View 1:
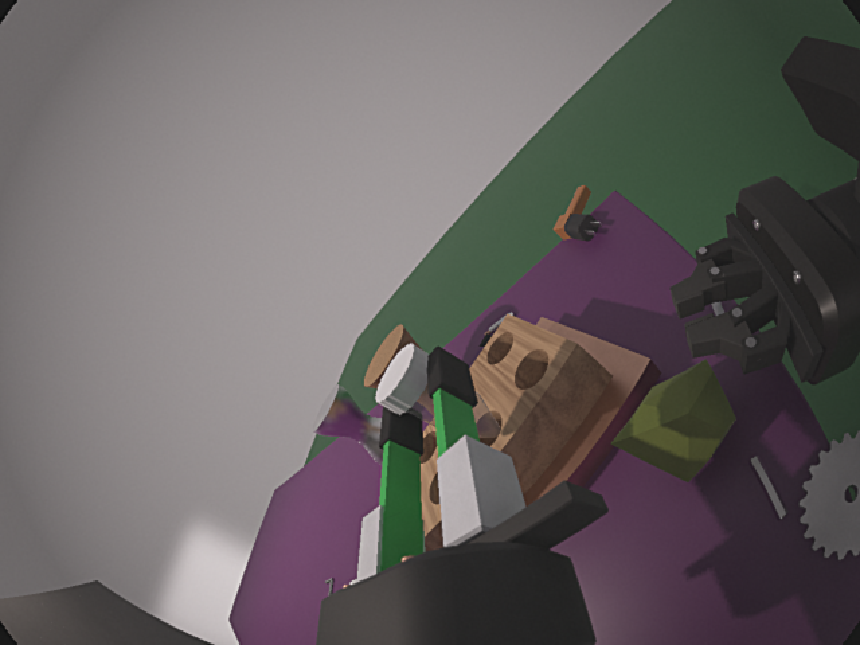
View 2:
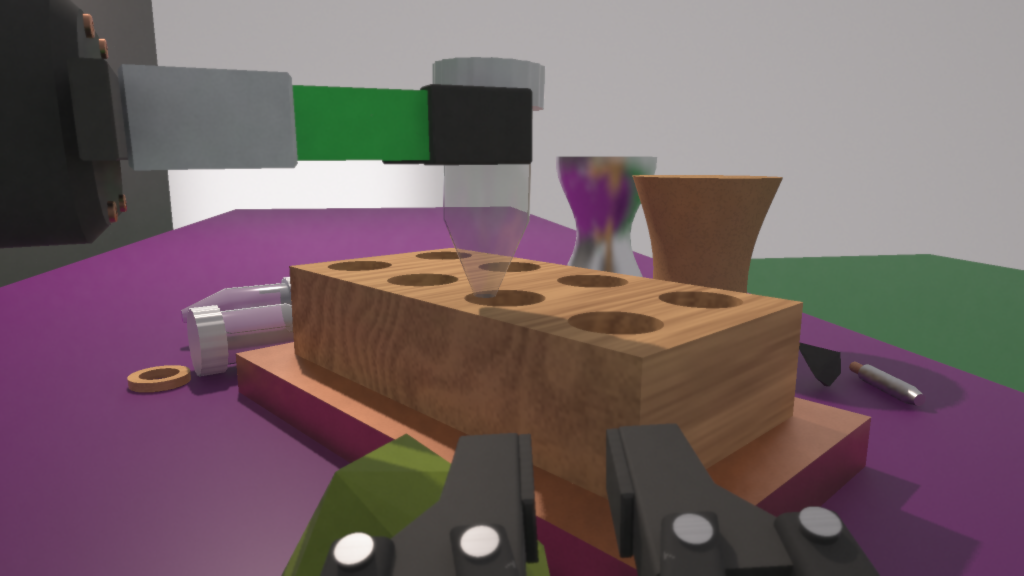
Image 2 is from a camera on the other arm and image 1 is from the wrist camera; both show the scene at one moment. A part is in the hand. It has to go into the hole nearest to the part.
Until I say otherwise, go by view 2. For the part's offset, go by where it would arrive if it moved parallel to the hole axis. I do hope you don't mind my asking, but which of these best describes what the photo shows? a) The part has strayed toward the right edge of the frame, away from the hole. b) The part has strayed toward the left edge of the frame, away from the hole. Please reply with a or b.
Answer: b
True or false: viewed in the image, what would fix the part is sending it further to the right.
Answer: True
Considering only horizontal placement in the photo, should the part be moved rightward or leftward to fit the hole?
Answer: It should be moved rightward.
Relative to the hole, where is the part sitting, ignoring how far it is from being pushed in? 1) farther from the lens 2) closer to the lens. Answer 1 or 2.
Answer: 2
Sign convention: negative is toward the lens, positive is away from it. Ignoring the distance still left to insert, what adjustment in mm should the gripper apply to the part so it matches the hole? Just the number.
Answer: 15.4
